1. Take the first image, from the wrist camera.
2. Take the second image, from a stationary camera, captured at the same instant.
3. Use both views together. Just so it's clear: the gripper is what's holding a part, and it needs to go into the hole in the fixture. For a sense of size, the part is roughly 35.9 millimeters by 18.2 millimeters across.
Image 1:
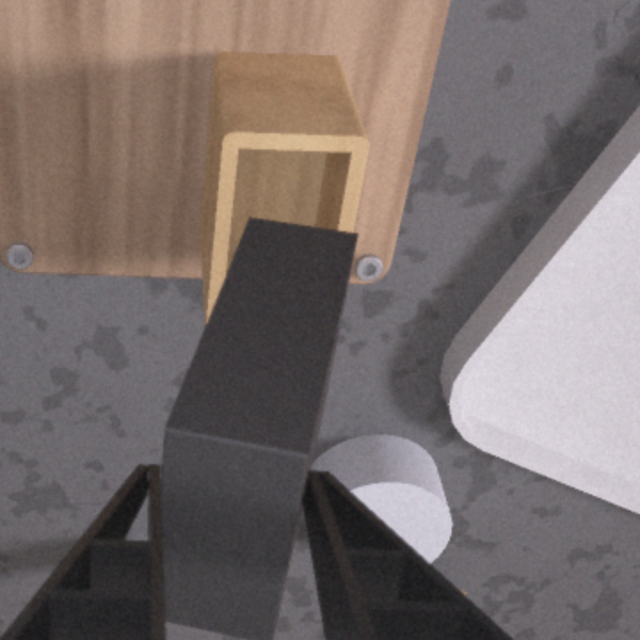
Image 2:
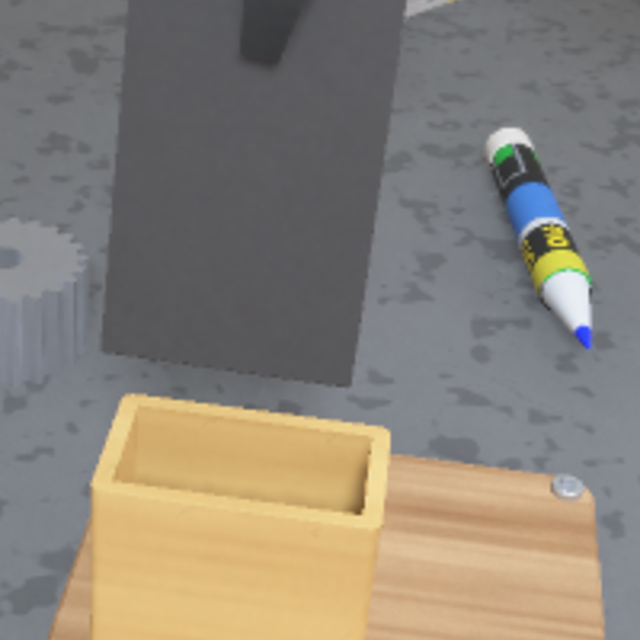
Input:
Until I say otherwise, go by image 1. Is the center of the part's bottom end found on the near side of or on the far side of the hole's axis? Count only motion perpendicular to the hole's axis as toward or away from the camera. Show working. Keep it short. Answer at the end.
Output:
Image 1: tip at [289, 318], hole at [281, 247]
Image 2: tip at [232, 350], hole at [245, 458]
Let g be the gap along the axis, d the offset away from image 1's camera, and s the offset to the right in image 1
s ≈ -0.8 mm
In image 1 it looks 12.3 mm out along the axis: 0.49 g + 0.87 d = 12.3
In image 2 it looks 15.6 mm out along the axis: 0.8 g - 0.11 d - 0.59 s = 15.6
Solving: g = 19.4 mm, d = 3.2 mm
=> Far side

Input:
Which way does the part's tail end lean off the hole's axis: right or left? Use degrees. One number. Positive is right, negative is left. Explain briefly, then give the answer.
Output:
Tip at [289, 318]
50 mm back along its center line: [236, 496]
If it were straight, that would be at [320, 510]
The difference has a component of 80.1 px left
At about 7.07 px/mm, that's 80.1 / 7.07 = 11.3 mm
Its tail end leans asin(11.3 / 50) = 13° that way, so its tip points right
=> -13

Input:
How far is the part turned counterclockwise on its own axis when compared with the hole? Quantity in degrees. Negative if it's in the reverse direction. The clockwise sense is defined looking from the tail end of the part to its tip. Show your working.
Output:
Across its tip, its midline runs from [238, 309] to [340, 326]
Matched to the hole, that would run from [238, 309] to [340, 326]
So it's rolled about 0°
=> 0

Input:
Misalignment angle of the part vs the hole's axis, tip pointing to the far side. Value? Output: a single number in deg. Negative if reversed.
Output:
5
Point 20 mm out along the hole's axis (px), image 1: [291, 304]
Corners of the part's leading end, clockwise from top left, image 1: [249, 216], [358, 232], [324, 408], [229, 391]
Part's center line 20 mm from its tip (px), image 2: [247, 218]
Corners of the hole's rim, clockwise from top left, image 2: [138, 405], [372, 436], [363, 515], [111, 480]
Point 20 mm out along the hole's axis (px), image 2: [254, 349]
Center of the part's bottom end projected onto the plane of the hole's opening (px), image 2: [225, 455]
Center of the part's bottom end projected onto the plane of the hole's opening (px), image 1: [279, 262]

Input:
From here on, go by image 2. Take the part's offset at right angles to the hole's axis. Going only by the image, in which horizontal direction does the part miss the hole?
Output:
Leftward

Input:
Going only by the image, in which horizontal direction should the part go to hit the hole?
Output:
Rightward
